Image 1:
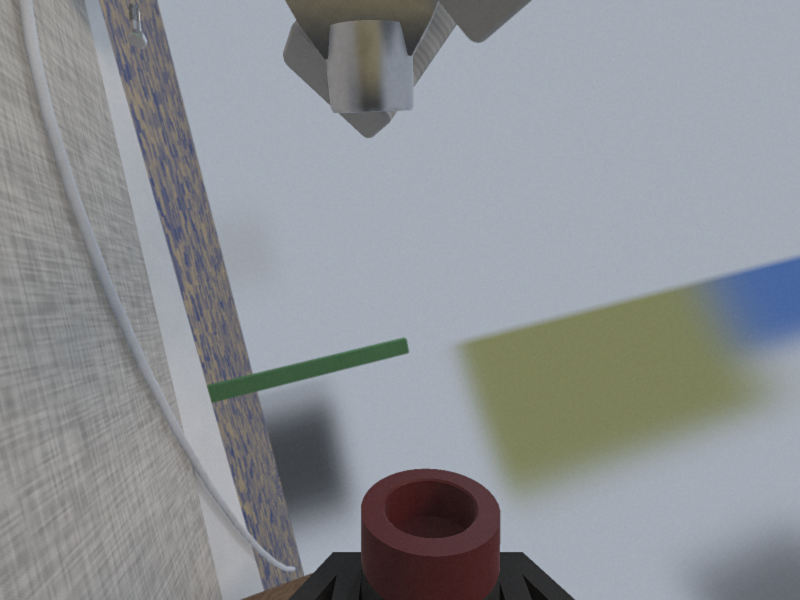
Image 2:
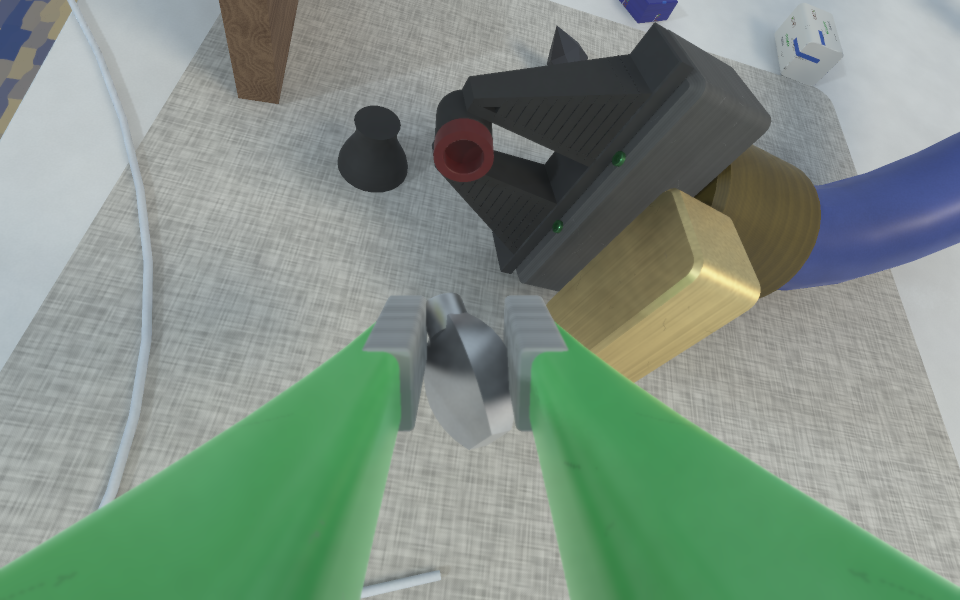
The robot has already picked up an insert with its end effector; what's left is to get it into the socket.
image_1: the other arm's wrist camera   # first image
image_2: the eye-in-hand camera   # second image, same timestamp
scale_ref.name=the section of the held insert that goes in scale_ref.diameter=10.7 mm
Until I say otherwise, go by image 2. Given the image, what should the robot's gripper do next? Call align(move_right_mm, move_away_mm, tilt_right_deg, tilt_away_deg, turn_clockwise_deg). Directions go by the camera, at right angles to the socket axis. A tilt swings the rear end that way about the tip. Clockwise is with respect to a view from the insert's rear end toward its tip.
align(5.3, -5.8, -20, -12, 0)
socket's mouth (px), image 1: [429, 504]
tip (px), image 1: [372, 111]
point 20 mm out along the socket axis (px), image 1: [430, 356]
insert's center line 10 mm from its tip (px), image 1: [366, 17]
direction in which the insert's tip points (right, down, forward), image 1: [0.04, 0.89, 0.45]
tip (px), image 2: [440, 303]
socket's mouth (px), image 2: [463, 157]
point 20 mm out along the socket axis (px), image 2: [463, 201]
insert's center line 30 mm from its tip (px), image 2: [482, 419]
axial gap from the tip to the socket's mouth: 51.8 mm
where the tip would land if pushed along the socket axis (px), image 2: [445, 172]
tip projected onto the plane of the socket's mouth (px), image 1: [374, 494]
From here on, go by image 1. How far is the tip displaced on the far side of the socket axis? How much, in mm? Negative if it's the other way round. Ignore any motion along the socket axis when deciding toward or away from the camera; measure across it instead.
2.4
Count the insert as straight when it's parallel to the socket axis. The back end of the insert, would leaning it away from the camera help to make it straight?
Yes
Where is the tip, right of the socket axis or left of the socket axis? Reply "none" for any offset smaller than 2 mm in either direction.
left
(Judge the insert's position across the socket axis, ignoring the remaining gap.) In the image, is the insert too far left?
Yes
